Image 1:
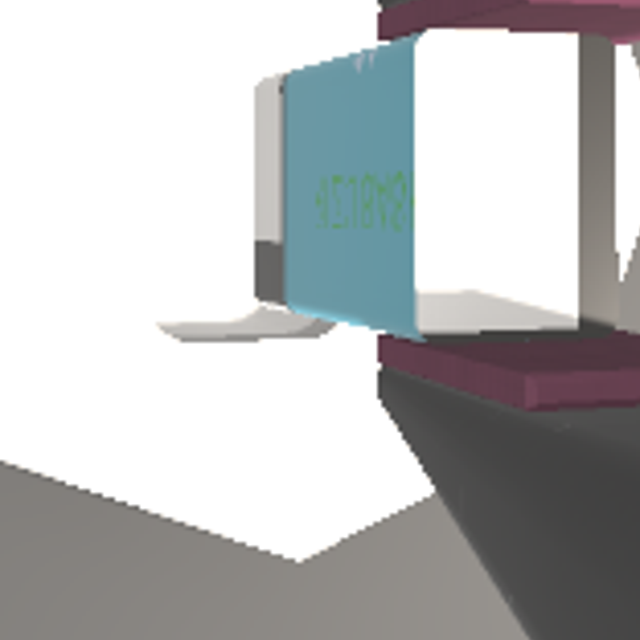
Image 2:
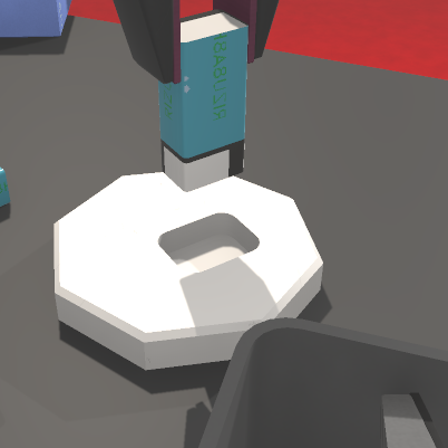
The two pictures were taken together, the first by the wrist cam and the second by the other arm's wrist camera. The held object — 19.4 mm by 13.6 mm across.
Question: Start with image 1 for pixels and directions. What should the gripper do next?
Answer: It's lined up and straight, so slide it straight in.

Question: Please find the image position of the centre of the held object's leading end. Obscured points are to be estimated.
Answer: [332, 191]

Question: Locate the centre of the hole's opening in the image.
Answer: [250, 205]

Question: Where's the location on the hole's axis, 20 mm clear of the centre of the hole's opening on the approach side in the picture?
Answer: [303, 206]

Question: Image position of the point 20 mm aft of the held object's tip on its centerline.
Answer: [406, 189]

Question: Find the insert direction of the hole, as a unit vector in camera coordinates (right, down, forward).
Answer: [-0.37, 0.00, 0.93]

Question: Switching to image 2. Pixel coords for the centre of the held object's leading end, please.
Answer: [202, 170]

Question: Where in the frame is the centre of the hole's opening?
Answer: [208, 241]

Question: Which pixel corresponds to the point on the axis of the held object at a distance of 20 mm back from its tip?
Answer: [202, 106]

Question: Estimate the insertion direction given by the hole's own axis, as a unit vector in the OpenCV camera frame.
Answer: [0.02, 0.82, 0.57]

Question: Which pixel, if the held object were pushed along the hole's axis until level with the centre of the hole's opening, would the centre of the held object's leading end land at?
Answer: [202, 240]

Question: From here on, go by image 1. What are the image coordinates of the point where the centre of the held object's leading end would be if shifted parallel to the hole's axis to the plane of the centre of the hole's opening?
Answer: [263, 192]
